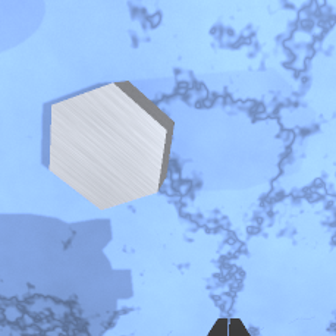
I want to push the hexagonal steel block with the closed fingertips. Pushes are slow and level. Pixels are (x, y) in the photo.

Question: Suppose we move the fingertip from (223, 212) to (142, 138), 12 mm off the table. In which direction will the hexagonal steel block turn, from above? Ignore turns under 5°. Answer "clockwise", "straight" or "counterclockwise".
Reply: counterclockwise
